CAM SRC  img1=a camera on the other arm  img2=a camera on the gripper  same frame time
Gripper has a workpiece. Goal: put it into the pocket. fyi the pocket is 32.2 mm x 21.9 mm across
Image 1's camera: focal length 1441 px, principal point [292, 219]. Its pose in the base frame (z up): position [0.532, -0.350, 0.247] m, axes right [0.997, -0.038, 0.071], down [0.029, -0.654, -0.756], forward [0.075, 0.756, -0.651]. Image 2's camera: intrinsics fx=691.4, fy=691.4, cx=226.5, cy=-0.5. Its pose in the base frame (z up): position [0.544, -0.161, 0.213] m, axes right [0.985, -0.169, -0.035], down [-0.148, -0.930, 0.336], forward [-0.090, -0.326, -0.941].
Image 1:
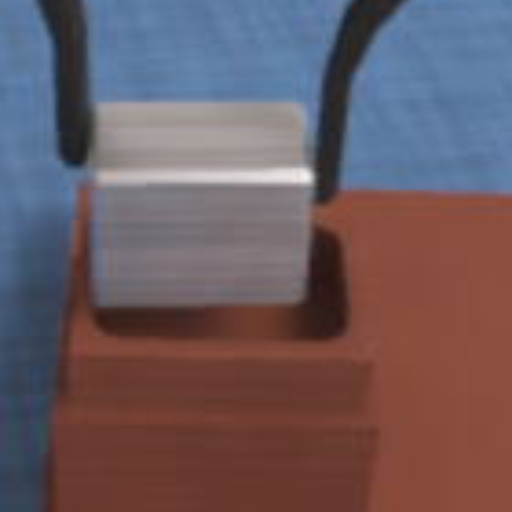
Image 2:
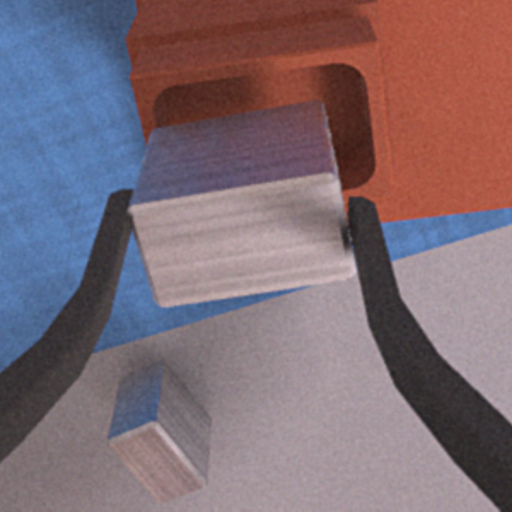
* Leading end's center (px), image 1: [197, 267]
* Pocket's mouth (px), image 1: [221, 278]
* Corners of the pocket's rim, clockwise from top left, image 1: [99, 219], [341, 226], [352, 343], [88, 337]
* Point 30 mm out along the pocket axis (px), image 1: [231, 87]
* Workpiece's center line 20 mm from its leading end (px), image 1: [200, 139]
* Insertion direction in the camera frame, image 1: [-0.07, 0.76, 0.65]
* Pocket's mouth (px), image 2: [265, 138]
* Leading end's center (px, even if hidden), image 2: [245, 157]
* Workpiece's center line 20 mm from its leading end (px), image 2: [242, 245]
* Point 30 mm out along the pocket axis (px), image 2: [269, 280]
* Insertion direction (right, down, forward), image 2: [0.04, -0.34, 0.94]
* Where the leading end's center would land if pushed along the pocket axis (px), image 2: [246, 147]
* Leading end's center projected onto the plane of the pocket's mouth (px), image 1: [196, 283]
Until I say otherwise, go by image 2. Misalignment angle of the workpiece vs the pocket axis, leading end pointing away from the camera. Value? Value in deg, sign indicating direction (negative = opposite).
1
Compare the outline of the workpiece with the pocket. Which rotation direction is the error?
Counterclockwise
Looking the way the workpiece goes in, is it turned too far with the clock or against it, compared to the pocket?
Against it
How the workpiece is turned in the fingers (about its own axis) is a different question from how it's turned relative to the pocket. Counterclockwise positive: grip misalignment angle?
+14°
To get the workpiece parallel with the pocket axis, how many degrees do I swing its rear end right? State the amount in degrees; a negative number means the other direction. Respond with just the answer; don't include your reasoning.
1
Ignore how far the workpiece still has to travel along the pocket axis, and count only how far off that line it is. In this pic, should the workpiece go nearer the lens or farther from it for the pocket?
Nearer
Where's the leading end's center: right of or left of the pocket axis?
Left
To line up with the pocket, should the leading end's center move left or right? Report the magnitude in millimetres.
Right, 2.9 mm
